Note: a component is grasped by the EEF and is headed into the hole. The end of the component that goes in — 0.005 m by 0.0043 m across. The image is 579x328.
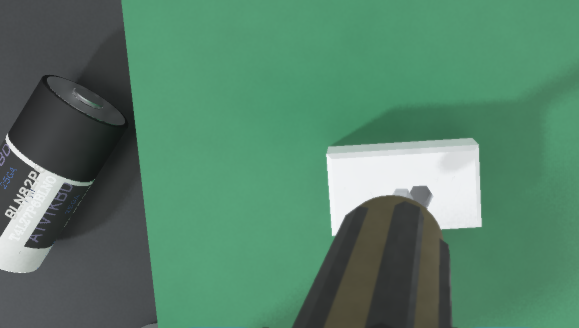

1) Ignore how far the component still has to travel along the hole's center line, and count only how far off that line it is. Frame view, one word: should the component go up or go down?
down
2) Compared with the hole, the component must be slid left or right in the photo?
Right
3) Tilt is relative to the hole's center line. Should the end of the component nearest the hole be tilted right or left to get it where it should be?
left
